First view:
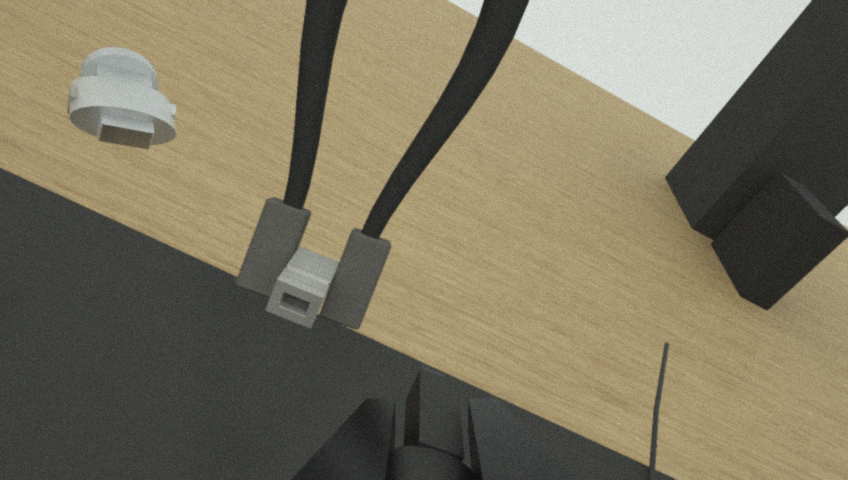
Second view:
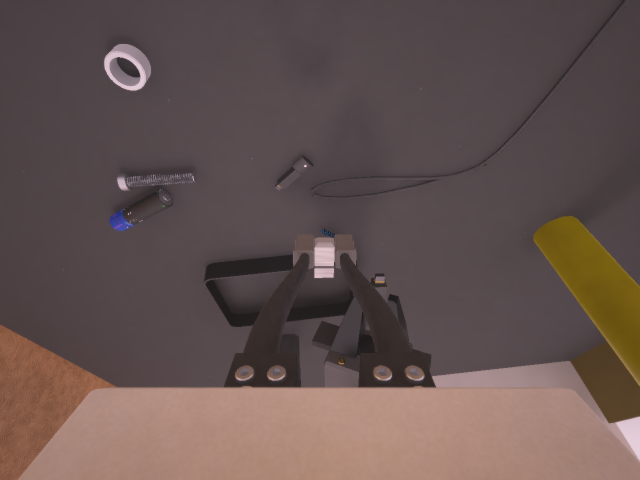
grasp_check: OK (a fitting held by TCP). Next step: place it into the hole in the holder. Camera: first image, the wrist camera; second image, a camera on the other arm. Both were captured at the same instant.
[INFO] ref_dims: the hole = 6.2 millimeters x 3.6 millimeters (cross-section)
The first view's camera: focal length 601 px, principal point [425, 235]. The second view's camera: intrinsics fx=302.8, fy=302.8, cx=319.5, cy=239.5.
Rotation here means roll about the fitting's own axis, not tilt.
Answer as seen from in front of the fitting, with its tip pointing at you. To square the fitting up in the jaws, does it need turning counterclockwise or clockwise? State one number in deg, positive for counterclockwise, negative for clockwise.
-23

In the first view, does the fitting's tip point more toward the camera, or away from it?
Away
